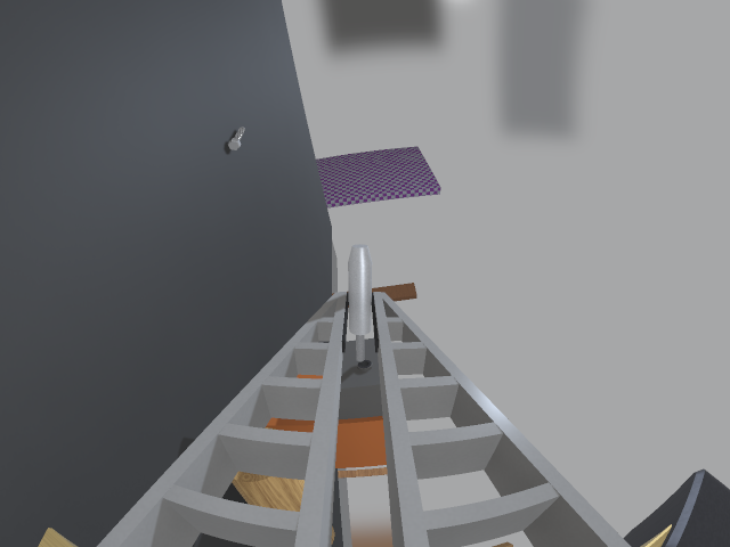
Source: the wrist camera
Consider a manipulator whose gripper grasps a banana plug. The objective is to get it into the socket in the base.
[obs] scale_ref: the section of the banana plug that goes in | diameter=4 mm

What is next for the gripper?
Swing the banana plug's tail end 8° to the left, pivoting on its tip. Move the banana plug 1.8 mm to the right and 3.3 mm toward the viewer. Then slide it straight in.
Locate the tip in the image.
(360, 360)
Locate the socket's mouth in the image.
(364, 364)
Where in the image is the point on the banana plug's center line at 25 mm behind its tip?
(360, 316)
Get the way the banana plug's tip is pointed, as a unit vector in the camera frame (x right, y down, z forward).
[-0.01, 0.94, 0.34]
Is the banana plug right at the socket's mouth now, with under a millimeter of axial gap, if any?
yes
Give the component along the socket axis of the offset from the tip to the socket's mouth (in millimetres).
0.3
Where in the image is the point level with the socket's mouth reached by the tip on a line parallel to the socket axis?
(360, 360)
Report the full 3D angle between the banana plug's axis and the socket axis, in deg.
8
